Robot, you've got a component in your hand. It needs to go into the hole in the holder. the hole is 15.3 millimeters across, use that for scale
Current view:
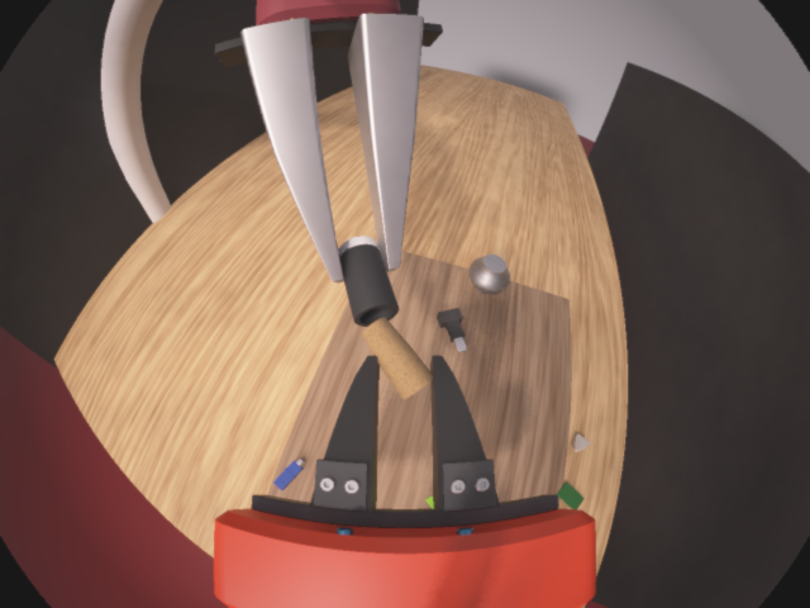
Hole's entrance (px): [376, 316]
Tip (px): [373, 326]
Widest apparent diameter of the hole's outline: 35 px
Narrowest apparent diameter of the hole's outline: 15 px
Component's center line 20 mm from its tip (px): [402, 366]
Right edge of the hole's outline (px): [393, 311]
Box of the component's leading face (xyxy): [361, 317, 385, 335]
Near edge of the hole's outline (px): [374, 308]
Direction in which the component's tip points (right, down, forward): [-0.59, -0.78, 0.21]
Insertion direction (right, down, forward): [-0.30, -0.86, 0.42]
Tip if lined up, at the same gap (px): [380, 328]
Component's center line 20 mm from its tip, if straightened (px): [387, 372]

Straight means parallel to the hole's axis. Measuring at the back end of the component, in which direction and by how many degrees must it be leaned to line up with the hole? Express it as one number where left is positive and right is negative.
+18°

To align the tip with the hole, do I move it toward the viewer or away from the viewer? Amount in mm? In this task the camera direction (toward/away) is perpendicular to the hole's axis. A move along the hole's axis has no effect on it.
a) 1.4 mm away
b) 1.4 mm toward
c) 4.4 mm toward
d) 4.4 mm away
d

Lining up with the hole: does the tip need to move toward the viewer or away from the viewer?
Away

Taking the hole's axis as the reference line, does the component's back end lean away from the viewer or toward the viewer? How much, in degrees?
Away, 10°

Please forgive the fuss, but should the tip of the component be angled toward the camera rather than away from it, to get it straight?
No

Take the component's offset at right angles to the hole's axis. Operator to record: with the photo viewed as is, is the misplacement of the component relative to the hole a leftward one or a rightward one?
Leftward

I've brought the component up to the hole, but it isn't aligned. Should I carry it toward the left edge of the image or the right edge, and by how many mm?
The right edge, 2.5 mm
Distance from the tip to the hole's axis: 5.0 mm
